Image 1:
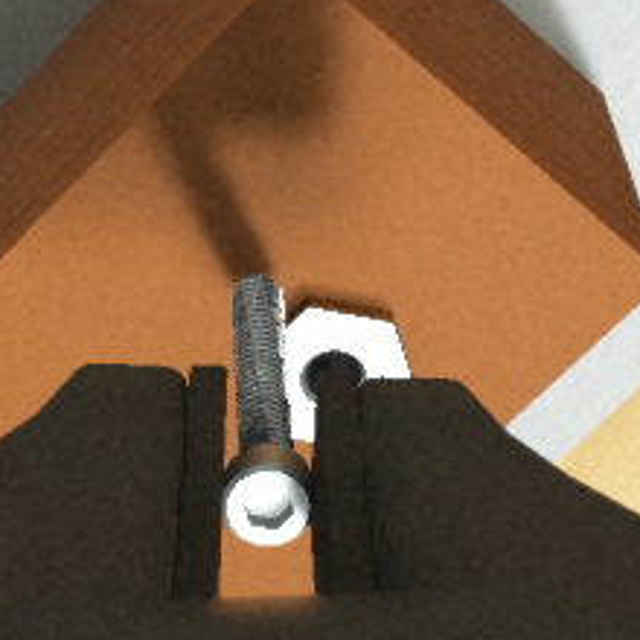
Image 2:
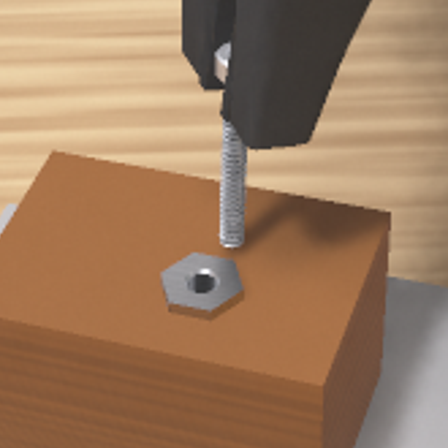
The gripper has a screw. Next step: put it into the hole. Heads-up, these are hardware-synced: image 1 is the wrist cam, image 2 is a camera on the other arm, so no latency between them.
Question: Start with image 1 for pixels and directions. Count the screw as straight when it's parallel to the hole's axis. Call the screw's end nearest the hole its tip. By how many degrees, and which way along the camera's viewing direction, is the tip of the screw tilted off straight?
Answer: 4° away from the camera
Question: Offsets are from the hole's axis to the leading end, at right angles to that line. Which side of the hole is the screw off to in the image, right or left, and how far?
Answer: Left, 4.3 mm
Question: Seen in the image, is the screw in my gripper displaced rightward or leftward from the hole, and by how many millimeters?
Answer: Leftward, 4.3 mm
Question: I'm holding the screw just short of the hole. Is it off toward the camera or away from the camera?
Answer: It's off toward the camera.
